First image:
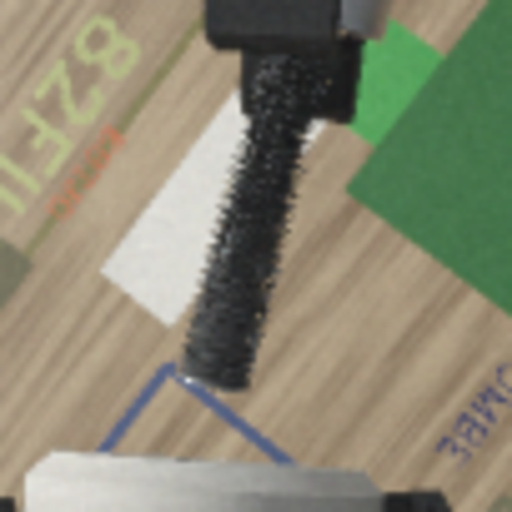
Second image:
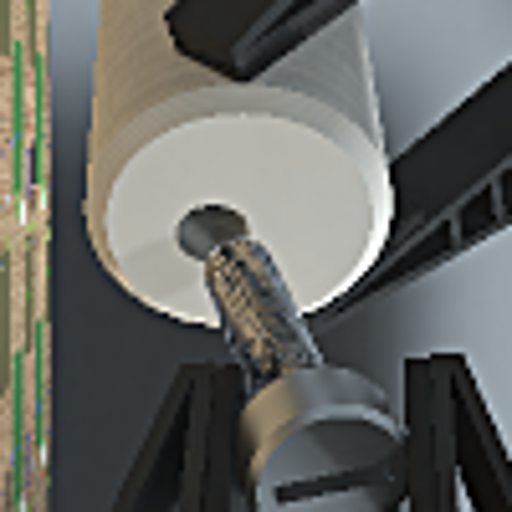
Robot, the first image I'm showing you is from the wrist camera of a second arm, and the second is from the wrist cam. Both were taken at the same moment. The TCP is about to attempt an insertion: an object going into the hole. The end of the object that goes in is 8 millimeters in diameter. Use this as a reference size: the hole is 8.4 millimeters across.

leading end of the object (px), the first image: [212, 382]
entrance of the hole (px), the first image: [203, 459]
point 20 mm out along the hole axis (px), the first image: [217, 263]
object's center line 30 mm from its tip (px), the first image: [289, 86]
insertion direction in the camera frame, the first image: [-0.07, 1.00, -0.05]
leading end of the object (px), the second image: [238, 269]
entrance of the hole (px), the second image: [212, 234]
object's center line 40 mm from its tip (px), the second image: [322, 460]
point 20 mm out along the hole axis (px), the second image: [215, 351]
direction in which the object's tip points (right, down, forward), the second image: [-0.30, -0.39, 0.87]
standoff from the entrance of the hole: 7.8 mm
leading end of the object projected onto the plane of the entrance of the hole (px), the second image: [236, 226]
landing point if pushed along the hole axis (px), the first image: [206, 460]
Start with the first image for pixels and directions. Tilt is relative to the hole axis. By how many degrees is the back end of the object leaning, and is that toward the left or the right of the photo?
10.4°, toward the right.
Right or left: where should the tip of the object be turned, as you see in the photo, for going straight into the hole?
right
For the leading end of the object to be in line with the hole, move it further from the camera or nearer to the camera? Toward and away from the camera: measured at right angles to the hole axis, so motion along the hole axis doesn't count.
further
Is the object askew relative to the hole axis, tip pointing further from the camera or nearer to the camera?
further
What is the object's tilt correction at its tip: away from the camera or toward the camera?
The tip needs 12.5° toward the camera.
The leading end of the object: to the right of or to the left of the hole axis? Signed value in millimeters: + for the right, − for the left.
0.3
